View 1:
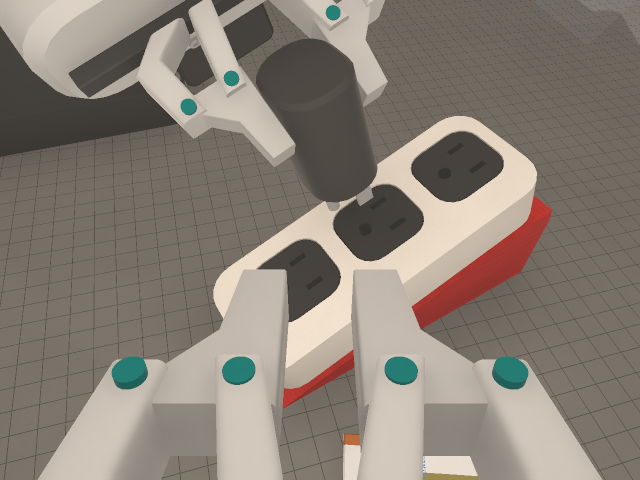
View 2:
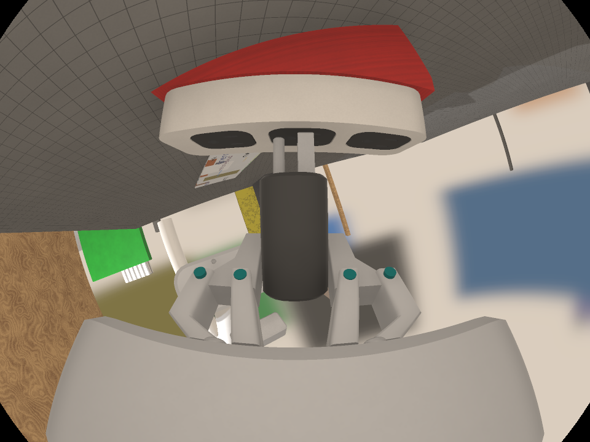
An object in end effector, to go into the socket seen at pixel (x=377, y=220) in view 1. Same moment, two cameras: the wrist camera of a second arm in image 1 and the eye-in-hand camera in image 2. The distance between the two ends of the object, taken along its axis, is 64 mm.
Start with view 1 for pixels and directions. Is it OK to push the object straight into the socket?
No. Swing the object's tail end 2.5° nearer to the camera, pivoting on its tip. Shift the object 9.0 mm to the right and 11.4 mm nearer to the camera. Then push it straight in.
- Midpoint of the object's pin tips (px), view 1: (346, 198)
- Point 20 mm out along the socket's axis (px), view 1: (369, 191)
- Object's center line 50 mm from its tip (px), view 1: (314, 104)
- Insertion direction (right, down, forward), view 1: [0.24, 0.49, 0.83]
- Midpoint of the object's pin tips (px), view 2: (292, 138)
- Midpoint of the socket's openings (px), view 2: (301, 138)
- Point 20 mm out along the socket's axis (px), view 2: (301, 178)
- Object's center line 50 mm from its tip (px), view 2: (294, 257)
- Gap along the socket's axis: 4.4 mm
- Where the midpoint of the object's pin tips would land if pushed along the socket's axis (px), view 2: (292, 128)
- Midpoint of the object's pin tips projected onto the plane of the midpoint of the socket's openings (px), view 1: (348, 204)

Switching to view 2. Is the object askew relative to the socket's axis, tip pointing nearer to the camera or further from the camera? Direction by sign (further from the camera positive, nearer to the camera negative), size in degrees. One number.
2.3

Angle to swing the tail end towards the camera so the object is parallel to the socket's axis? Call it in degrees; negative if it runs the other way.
-2.3

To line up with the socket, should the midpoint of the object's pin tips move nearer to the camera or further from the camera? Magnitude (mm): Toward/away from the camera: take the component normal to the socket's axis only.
Further, 13.9 mm

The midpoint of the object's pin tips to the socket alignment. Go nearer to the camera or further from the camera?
Further
